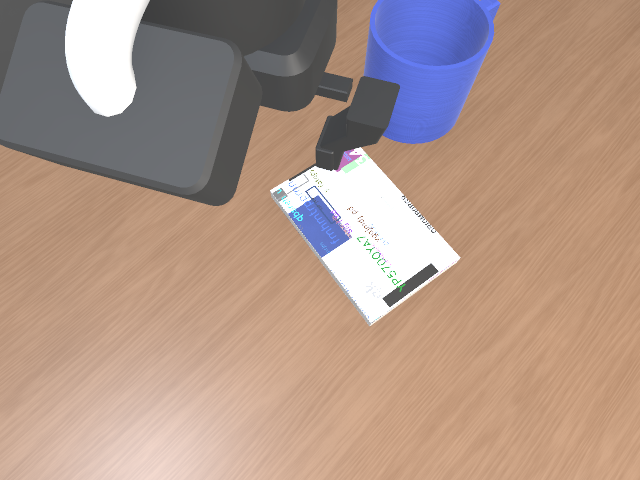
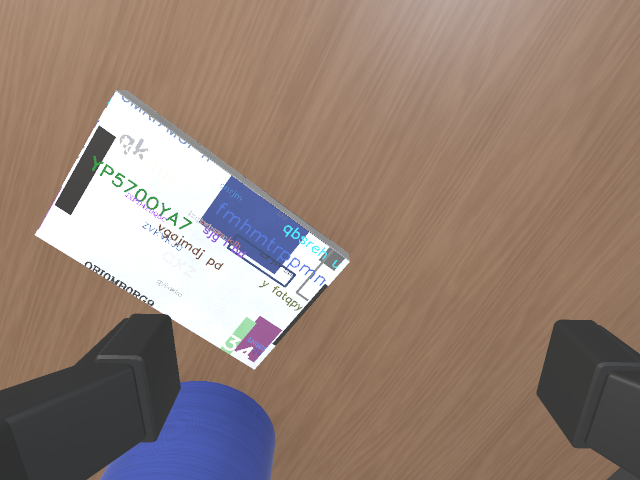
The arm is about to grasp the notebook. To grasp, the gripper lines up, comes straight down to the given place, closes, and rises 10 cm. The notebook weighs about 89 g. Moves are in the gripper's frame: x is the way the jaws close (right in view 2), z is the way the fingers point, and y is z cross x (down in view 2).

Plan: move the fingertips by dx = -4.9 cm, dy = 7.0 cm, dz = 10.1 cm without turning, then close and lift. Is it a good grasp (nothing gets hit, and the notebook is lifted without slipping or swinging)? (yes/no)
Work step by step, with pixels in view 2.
Open fingertips: (165, 342) and (327, 344)
Their height above the table: 0.8 cm
Way in: clear.
The fingers overlap it by 0.3 cm from their tips.
They meet a corner or a slope.
That's too steep for friction to hold.
Answer: no

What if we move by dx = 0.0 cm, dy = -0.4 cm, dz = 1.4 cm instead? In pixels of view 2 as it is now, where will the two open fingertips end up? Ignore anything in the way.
(193, 307) and (519, 311)

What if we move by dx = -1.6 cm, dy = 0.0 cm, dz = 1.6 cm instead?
(137, 317) and (455, 321)

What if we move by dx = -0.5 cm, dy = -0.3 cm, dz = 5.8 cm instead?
(215, 248) and (451, 252)

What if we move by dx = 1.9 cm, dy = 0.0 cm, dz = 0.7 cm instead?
(260, 337) and (603, 342)

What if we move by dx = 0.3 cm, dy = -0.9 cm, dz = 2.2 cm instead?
(211, 277) and (522, 281)

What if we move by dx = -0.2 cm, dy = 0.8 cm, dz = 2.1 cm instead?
(199, 331) and (494, 335)

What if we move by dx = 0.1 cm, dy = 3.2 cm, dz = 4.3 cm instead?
(229, 353) and (466, 357)
